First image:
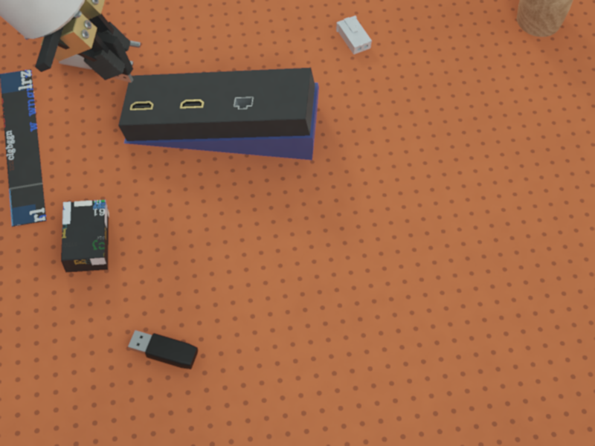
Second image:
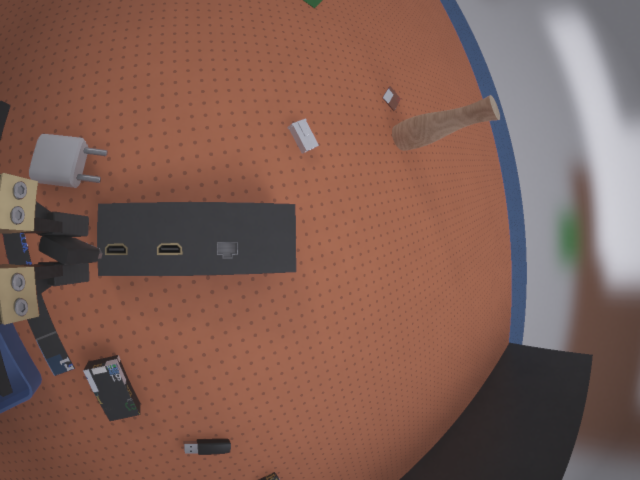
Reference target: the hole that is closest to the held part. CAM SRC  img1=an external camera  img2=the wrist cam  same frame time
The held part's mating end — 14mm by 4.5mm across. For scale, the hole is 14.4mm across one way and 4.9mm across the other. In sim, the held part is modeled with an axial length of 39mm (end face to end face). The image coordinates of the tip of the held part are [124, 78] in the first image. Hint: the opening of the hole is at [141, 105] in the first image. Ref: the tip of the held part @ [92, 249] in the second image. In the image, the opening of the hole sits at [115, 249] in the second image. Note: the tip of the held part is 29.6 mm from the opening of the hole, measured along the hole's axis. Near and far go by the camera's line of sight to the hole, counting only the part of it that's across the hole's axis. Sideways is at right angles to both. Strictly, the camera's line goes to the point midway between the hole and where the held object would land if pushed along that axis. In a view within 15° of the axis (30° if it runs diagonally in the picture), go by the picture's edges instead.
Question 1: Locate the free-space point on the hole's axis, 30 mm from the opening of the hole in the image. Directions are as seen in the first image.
[128, 78]
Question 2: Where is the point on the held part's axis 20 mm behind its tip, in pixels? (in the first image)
[115, 58]
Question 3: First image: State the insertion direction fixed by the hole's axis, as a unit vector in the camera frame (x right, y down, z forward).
[0.17, 0.52, 0.84]
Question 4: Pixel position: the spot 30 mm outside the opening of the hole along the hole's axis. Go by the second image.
[96, 250]
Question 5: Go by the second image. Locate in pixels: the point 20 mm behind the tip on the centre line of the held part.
[74, 249]
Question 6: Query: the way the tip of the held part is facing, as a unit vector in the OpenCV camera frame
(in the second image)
[-0.38, 0.03, 0.92]
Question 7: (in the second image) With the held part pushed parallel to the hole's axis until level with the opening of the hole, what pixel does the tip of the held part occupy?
[112, 248]
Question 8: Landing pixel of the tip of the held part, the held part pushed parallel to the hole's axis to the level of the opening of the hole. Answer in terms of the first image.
[138, 105]
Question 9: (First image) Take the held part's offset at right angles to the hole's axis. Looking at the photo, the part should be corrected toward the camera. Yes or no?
Yes
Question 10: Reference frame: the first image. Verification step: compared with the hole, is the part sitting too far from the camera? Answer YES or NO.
YES
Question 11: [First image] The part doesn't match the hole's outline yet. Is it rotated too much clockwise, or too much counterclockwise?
It's rotated too much clockwise.
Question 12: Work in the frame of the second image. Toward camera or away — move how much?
2.8 mm toward the camera.
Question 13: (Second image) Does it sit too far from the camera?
Yes.
